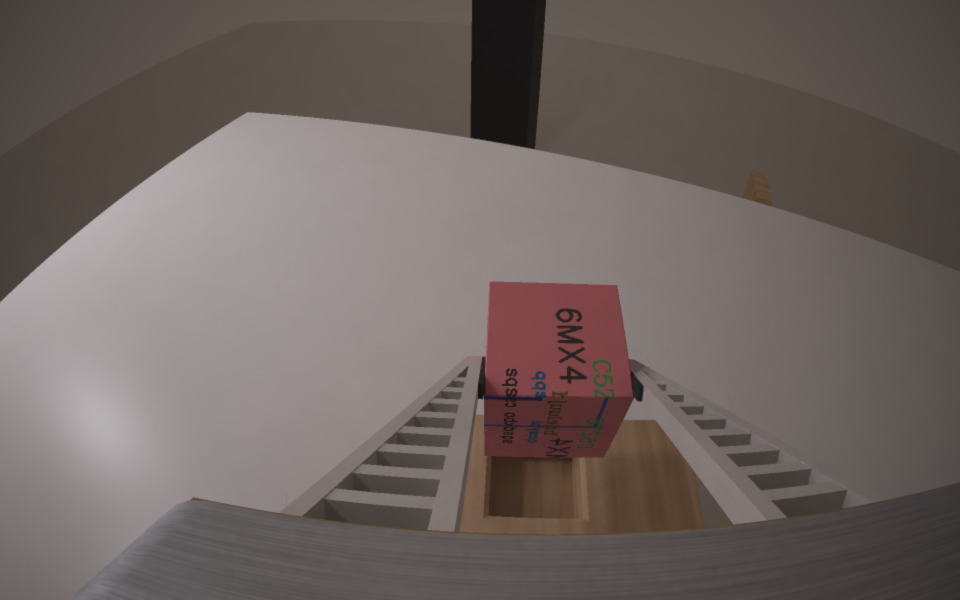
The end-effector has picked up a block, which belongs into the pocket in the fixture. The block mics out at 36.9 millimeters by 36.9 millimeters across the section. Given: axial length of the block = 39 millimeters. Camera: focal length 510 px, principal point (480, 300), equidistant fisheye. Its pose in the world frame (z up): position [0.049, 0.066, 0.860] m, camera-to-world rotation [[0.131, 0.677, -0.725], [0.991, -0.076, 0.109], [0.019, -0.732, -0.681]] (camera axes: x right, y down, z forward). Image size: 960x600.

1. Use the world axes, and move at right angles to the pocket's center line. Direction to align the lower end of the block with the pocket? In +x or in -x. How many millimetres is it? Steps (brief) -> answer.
Move right ≈ 2.8 mm, along [0.37, 0.93, 0.00]
Move away from the camera ≈ 3.6 mm, along [-0.93, 0.37, 0.00]
x: 2.8 × 0.37 + 3.6 × -0.93 = -2.3 mm
=> 2.3 mm -x

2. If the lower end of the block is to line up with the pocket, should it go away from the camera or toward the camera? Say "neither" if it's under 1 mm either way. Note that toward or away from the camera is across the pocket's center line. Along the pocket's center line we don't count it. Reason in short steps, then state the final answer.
Bottom at (543, 405), pocket at (536, 474)
Gap along the axis ≈ 54.1 mm
Pushed straight in, it lands at (528, 480)
Its miss has a component of 7.6 px toward the camera
Scale that way ≈ 2.12 px/mm
Offset = 7.6 / 2.12 = 3.6 mm
=> Away

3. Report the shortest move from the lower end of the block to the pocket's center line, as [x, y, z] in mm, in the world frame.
[-2.3, 4.0, 0.0]

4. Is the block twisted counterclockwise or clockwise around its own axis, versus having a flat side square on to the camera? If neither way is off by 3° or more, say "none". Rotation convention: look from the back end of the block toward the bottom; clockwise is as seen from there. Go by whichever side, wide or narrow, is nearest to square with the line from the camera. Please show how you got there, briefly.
Across its bottom, its midline runs from (486, 403) to (599, 405)
Square to the camera, that would run from (488, 394) to (599, 415)
So it's rolled about 11° counterclockwise
=> Counterclockwise

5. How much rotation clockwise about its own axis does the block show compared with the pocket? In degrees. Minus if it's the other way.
-1

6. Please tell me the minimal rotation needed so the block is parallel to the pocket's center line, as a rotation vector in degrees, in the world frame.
[-3, -7, 0]

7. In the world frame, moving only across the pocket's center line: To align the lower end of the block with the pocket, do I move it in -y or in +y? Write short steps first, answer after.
Move right ≈ 2.8 mm, along [0.37, 0.93, 0.00]
Move away from the camera ≈ 3.6 mm, along [-0.93, 0.37, 0.00]
y: 2.8 × 0.93 + 3.6 × 0.37 = 3.9 mm
=> +y

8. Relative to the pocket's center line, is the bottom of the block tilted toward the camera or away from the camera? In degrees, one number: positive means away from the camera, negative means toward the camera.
8

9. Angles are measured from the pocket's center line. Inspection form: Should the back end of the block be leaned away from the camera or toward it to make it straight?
The back end should be leaned 8° away from the camera.

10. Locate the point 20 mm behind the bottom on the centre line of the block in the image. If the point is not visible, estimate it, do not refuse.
(550, 373)

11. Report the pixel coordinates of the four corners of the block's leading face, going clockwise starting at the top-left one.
(488, 356), (595, 358), (603, 457), (484, 456)

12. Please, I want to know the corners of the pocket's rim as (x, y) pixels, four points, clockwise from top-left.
(492, 434), (579, 437), (583, 516), (488, 514)

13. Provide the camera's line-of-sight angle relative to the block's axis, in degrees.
29

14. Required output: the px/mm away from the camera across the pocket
2.1

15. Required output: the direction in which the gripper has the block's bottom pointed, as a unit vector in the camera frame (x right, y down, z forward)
[0.01, 0.64, 0.77]

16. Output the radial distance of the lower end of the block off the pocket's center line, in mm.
4.6
